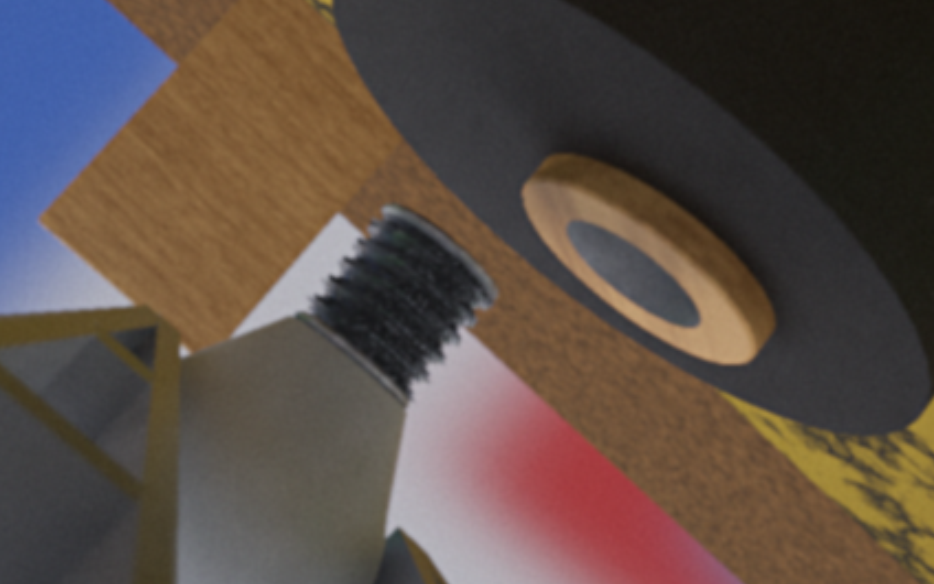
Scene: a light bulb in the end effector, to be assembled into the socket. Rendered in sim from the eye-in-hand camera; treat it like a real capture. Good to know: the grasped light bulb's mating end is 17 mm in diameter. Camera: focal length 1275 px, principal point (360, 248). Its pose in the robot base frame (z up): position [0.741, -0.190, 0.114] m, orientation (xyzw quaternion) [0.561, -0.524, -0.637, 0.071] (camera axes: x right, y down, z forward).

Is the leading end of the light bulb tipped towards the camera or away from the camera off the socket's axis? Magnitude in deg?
1 degree towards
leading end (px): (443, 248)
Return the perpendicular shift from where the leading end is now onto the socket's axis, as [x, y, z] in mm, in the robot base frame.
[-6.0, -17.3, 0.0]
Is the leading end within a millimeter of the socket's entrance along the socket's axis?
no
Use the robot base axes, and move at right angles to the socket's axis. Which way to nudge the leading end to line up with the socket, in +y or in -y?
-y
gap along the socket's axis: 10.3 mm
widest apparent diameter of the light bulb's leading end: 136 px
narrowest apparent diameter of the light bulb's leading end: 27 px
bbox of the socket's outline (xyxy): [566, 220, 701, 328]
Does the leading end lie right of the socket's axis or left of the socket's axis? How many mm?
18.0 mm left
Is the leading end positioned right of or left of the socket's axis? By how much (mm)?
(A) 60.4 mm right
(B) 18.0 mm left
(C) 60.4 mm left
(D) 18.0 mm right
B
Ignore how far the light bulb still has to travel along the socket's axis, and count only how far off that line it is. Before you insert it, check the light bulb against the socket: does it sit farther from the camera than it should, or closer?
Farther
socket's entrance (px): (632, 275)
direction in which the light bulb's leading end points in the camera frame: [0.63, -0.76, 0.16]
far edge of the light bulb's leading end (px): (438, 260)
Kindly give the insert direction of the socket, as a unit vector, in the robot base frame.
[0.00, 0.00, -1.00]
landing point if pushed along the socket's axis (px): (500, 180)
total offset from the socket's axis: 18.3 mm
